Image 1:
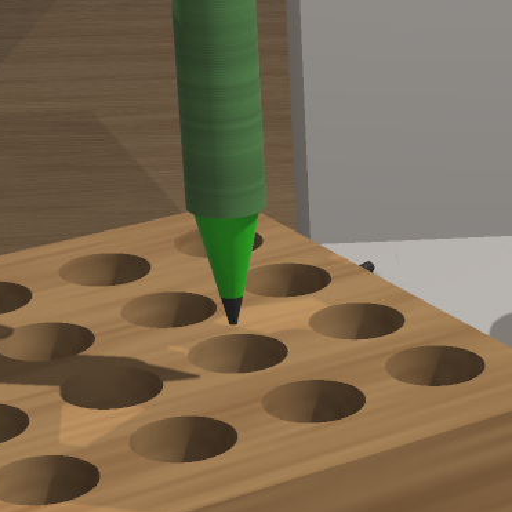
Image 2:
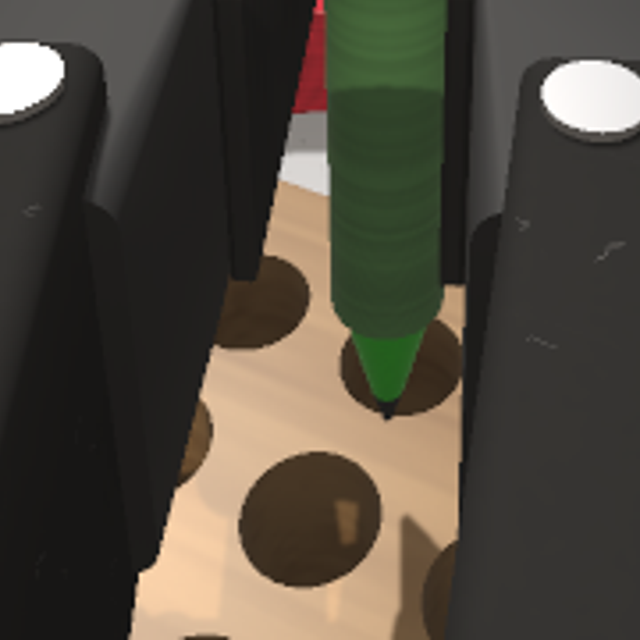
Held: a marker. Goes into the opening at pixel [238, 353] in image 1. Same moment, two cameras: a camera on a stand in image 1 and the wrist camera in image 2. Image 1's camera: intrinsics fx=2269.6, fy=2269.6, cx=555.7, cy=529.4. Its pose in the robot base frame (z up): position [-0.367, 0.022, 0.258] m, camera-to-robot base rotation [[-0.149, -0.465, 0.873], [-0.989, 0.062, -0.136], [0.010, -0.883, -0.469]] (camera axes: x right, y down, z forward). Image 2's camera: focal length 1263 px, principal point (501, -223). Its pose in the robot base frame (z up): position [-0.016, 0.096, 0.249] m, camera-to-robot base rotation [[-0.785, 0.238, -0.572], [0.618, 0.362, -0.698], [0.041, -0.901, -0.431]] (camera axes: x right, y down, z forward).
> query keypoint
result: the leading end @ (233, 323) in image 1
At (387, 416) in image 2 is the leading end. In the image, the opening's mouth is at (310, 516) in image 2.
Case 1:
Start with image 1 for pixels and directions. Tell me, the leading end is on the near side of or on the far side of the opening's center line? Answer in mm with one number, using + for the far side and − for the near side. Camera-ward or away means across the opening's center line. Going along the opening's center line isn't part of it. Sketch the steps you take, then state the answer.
Image 1: leading end at (233, 323), opening at (238, 353)
Image 2: leading end at (387, 416), opening at (310, 516)
Let g be the gap along the axis, d the offset away from image 1's camera, and s the offset to the right in image 1
s ≈ -0.4 mm
In image 1 it looks 4.2 mm out along the axis: 0.92 g + 0.4 d = 4.2
In image 2 it looks 8.2 mm across the axis (right is positive): -0.88 d - 0.48 s = 8.2
Solving: g = 8.5 mm, d = -9.1 mm
So: -9.1

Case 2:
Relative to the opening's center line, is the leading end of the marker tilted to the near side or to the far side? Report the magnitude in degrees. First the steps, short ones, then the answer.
If it were straight, the marker would be seen about 67° from end-on
It's seen about 67° from end-on
Its upper end leans 67 - 67 = 0°
So: 0 degrees
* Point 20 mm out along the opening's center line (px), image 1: (230, 224)
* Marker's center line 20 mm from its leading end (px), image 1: (225, 188)
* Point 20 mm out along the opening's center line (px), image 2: (306, 381)
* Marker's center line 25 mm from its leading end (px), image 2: (388, 237)
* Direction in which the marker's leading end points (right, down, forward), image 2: [-0.04, 0.90, 0.43]
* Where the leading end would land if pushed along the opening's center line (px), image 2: (387, 470)
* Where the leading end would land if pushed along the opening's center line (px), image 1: (236, 378)
